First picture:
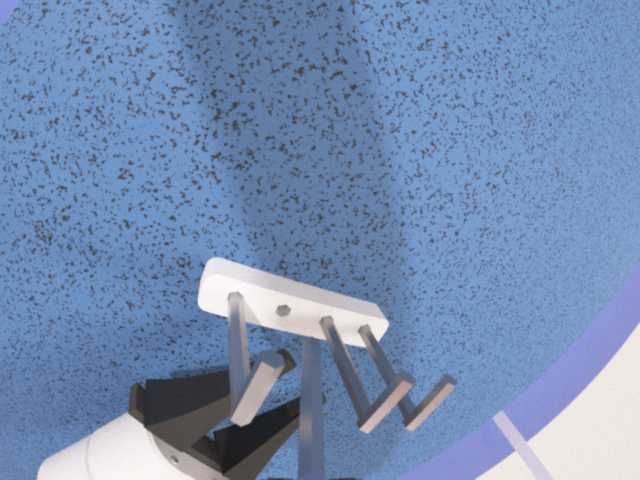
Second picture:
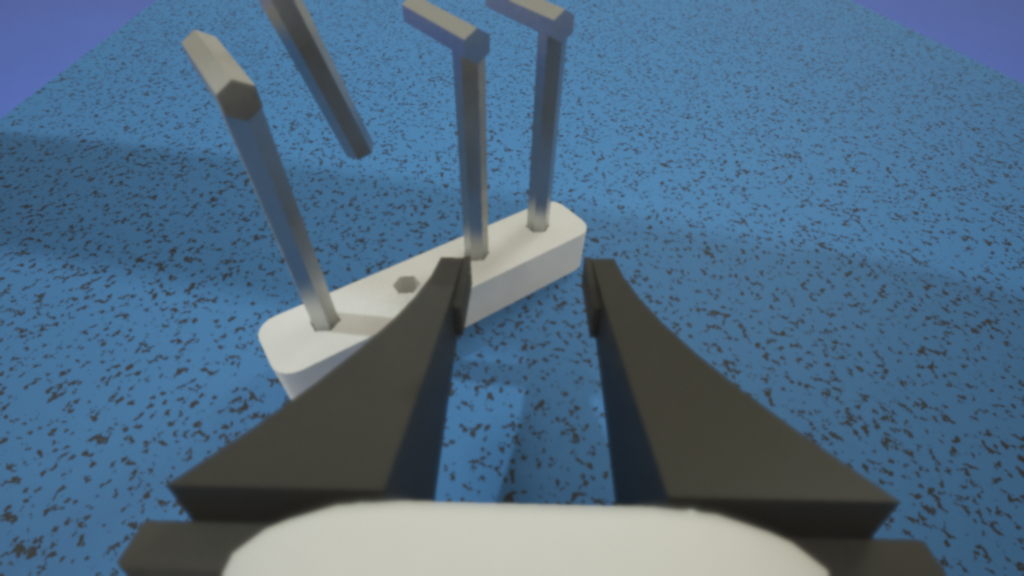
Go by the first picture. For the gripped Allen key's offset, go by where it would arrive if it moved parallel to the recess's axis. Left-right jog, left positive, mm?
7.8 mm

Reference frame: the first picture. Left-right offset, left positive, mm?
-7.8 mm

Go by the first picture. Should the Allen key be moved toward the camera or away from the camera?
away from the camera

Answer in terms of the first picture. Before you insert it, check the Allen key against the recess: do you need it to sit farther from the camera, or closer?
Farther

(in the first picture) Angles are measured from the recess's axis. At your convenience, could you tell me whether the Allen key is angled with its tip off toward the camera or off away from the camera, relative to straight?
Away

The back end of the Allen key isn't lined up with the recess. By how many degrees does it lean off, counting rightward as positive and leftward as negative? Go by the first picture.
-12°
